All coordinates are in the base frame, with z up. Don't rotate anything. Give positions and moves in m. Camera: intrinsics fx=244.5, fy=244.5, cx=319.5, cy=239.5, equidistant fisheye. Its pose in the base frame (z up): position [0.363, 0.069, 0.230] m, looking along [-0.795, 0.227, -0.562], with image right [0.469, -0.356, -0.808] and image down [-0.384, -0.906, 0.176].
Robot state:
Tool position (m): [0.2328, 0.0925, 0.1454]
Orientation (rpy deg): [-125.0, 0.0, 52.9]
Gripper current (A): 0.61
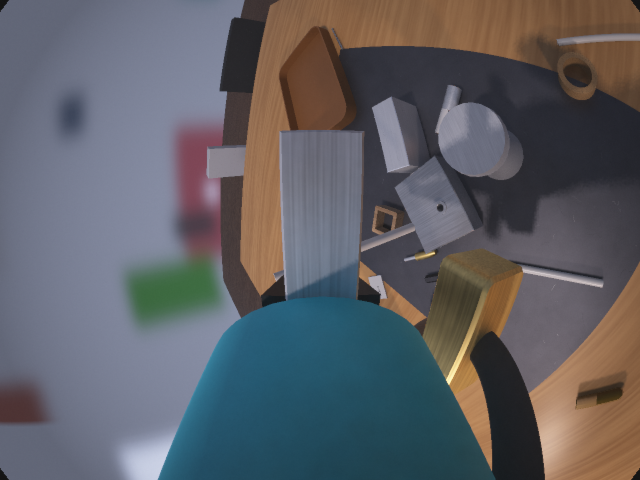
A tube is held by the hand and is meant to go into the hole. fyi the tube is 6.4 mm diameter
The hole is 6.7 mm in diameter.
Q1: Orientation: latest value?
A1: [-125.0, 0.0, 52.9]
